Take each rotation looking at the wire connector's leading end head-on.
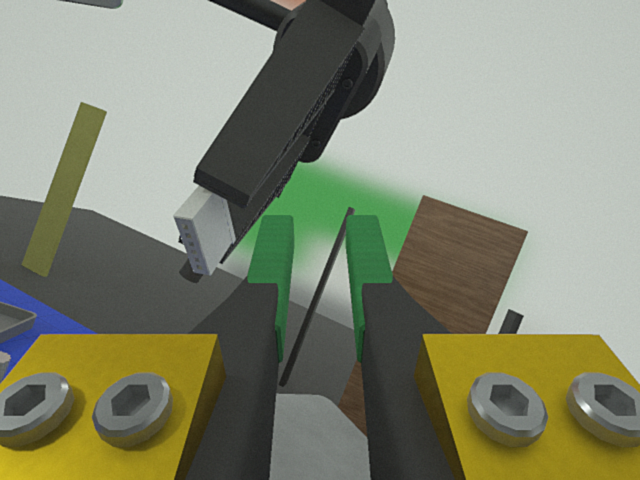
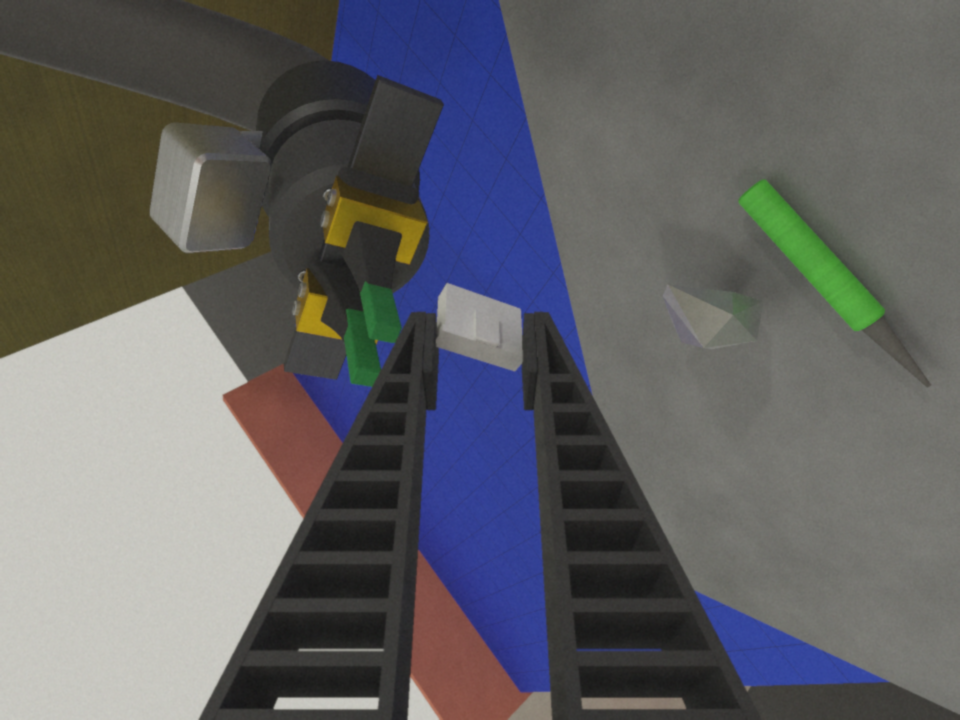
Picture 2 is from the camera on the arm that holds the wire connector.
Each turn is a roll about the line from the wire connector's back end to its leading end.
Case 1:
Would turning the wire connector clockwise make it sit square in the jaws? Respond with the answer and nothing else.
yes
